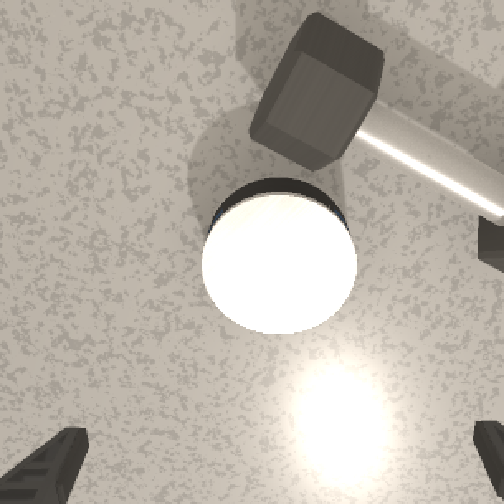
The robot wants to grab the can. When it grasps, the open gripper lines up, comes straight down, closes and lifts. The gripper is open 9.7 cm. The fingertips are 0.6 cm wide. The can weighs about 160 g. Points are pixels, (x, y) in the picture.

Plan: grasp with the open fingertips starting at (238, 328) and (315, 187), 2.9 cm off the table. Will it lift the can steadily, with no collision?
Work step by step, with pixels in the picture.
Way in: clear.
The fingers overlap it by 0.6 cm from their tips.
Width at the pads: 8.4 cm
Once gripped, the pads press on it head-on.
Weight: about 160 g
Center of mass: (278, 254), 0.3 cm horizontally from the middle of where it's gripped
The pads can hold that.
Answer: Yes.
